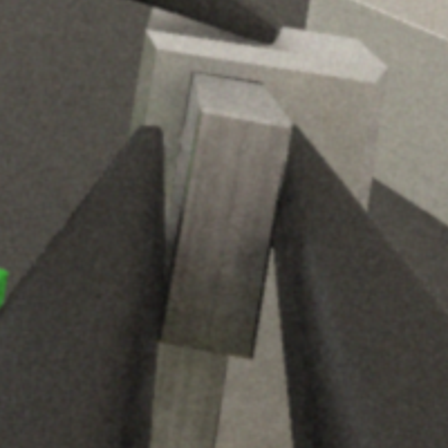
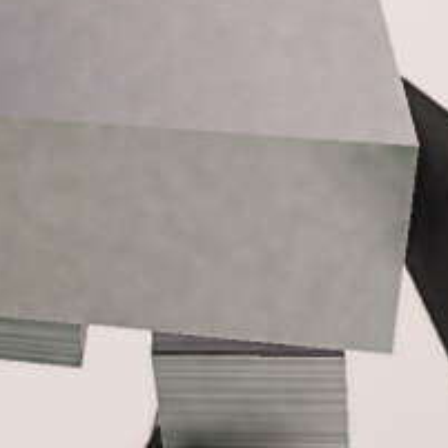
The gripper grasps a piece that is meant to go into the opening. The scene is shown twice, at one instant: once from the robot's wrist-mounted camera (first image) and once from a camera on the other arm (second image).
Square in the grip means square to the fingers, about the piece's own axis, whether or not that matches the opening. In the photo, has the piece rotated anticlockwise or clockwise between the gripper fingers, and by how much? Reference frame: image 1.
It has rotated 11° clockwise between the fingers.
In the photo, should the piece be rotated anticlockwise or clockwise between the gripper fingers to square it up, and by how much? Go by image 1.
It should be rotated 11° anticlockwise between the fingers.
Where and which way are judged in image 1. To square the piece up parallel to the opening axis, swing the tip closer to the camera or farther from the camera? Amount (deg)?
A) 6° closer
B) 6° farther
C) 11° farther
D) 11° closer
A
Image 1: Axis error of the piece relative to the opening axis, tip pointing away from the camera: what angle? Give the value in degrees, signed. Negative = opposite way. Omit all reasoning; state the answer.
6
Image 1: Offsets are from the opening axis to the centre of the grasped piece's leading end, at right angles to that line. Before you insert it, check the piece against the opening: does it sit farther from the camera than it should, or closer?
Closer
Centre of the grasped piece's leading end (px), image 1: [213, 161]
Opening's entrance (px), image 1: [214, 157]
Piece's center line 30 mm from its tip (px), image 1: [224, 223]
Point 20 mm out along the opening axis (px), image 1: [219, 210]
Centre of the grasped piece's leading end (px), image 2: [244, 317]
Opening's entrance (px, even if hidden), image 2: [231, 255]
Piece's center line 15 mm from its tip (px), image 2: [253, 418]
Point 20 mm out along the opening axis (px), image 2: [225, 391]
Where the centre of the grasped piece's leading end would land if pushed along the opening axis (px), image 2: [247, 261]
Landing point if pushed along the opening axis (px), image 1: [212, 144]
